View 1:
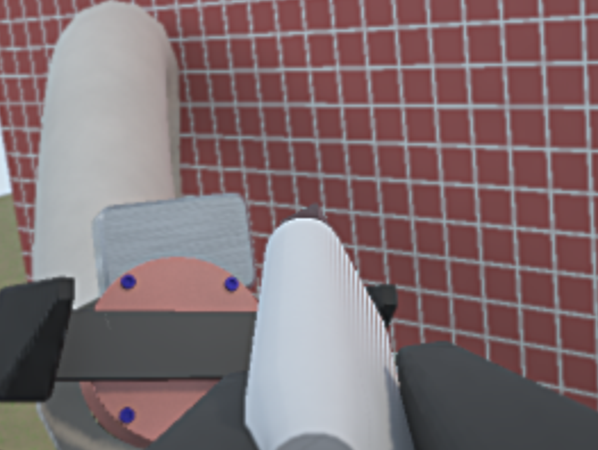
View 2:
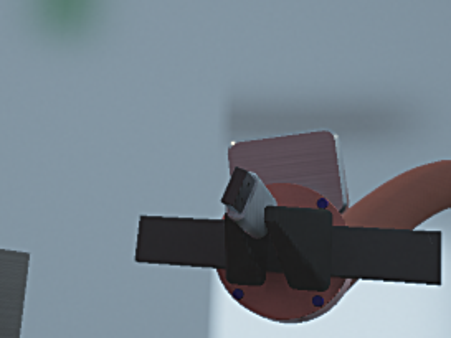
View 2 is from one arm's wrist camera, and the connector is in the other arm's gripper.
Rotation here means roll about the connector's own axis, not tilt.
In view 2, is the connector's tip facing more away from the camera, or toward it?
toward
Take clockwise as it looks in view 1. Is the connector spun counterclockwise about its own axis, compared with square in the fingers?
yes
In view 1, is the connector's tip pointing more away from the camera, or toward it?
away
